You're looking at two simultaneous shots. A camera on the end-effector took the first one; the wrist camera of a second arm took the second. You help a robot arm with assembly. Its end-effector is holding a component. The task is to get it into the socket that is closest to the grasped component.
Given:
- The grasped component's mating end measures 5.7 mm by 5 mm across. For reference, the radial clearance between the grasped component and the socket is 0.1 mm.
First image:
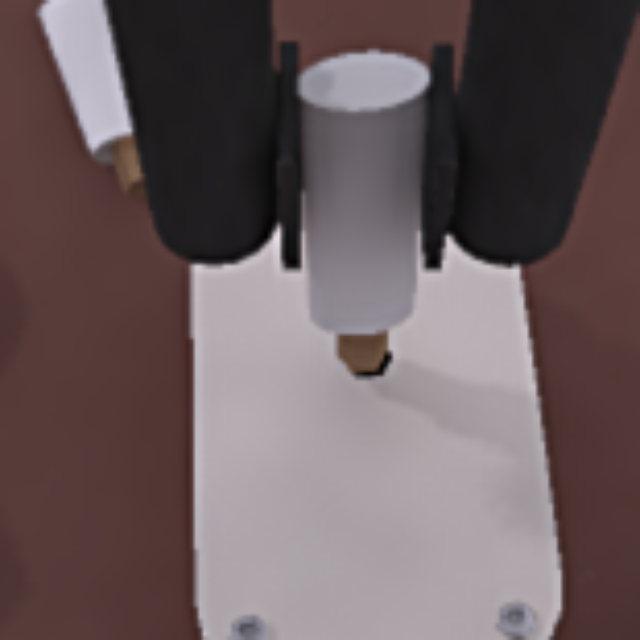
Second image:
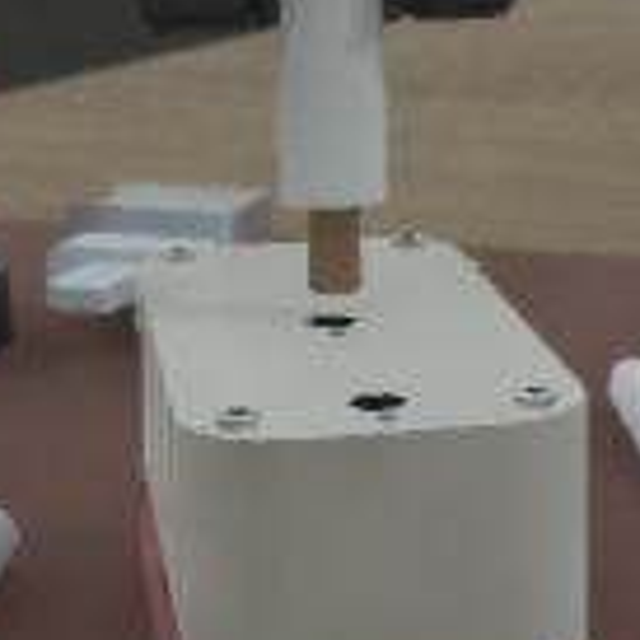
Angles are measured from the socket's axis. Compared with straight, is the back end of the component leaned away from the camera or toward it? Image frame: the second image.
Away from the camera

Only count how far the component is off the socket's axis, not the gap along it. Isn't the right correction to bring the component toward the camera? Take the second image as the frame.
Yes
